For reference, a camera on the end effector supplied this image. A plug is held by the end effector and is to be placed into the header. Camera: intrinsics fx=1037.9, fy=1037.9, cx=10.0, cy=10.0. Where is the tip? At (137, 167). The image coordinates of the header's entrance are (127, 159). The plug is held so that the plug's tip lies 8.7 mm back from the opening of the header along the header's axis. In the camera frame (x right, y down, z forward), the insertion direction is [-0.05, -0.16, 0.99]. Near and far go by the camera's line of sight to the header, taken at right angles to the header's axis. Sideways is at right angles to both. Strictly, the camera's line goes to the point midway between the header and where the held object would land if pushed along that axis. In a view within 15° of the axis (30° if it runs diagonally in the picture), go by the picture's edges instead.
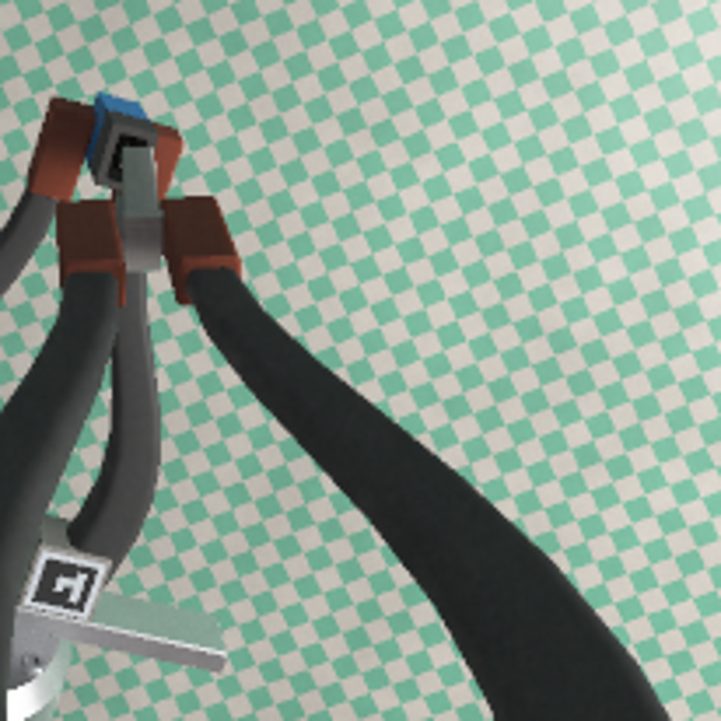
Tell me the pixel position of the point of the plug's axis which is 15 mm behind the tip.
(141, 218)

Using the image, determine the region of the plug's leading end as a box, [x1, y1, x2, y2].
[121, 145, 153, 188]

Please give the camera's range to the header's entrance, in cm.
19.6 cm

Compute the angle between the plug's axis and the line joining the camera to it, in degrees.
34°

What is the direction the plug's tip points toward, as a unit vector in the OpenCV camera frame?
[0.07, -0.43, 0.90]

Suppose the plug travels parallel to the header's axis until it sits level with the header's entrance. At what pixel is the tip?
(129, 152)

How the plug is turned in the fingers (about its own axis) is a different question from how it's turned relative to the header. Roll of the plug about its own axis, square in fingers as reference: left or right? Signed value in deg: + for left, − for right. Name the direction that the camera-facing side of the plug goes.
0

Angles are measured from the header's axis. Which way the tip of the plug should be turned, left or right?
It should be turned to the left.

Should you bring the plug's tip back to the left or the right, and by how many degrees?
The left, 13°

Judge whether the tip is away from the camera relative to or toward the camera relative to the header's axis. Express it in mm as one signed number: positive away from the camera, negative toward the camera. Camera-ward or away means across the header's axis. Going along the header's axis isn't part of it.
-1.0

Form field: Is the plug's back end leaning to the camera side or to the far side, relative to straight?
The back end leans 11° to the far side.

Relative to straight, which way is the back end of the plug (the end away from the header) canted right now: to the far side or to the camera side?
Far side

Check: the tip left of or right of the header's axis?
Right

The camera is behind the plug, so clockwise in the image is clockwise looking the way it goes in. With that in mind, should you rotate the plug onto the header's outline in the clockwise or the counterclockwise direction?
Rotate it in the clockwise direction.

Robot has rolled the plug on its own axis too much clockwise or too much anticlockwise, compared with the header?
anticlockwise
